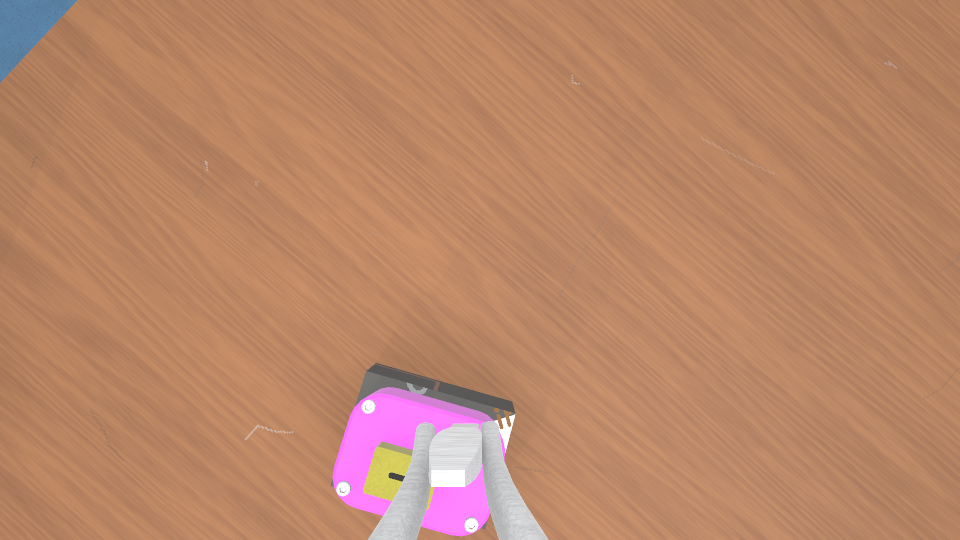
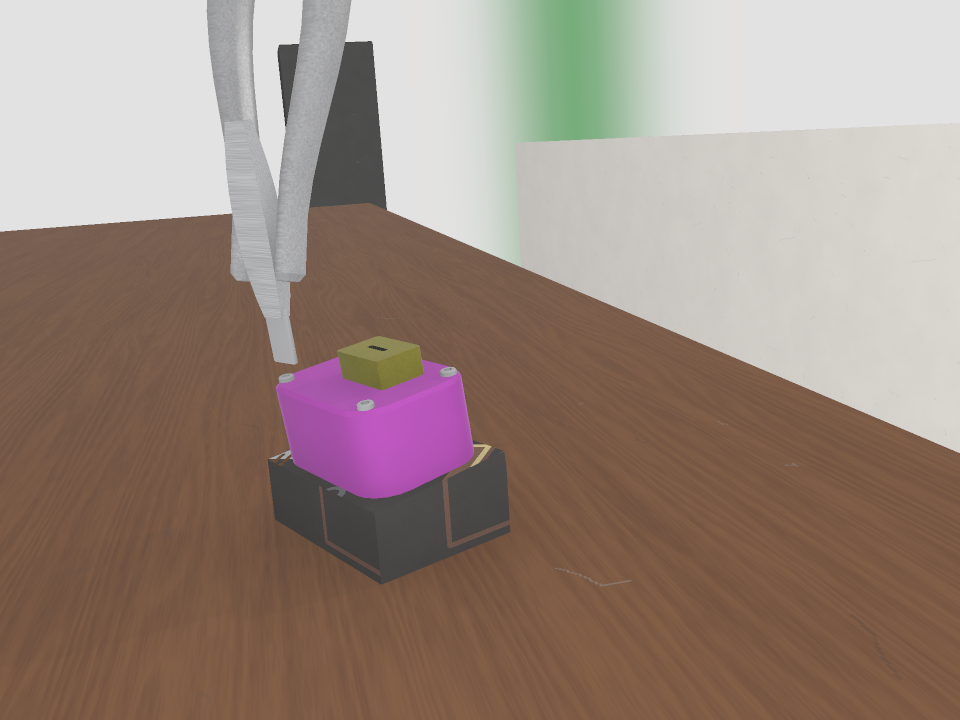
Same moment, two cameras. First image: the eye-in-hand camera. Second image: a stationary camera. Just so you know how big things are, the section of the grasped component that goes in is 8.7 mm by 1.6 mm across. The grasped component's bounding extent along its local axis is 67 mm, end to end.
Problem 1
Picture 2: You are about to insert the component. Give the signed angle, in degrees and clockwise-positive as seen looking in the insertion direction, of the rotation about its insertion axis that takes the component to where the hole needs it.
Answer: +16.1°
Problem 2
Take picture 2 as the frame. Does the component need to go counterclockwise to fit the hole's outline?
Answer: No
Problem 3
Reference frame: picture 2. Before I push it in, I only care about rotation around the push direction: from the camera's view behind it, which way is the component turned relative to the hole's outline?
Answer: Counterclockwise
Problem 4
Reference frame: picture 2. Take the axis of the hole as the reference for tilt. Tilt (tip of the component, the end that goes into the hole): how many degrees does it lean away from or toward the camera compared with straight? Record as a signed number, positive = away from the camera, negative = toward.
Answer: 3.1°
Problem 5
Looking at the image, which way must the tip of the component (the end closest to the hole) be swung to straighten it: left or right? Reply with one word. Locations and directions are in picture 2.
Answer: right
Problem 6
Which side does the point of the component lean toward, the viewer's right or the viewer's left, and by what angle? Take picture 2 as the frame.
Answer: The viewer's left, 1.8°
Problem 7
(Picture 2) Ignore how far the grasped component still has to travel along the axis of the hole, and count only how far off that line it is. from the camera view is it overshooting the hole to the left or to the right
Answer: to the left
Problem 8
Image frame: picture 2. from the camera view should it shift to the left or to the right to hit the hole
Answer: to the right
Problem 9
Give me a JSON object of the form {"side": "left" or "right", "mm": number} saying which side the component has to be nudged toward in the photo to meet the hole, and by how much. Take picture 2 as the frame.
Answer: {"side": "right", "mm": 26}
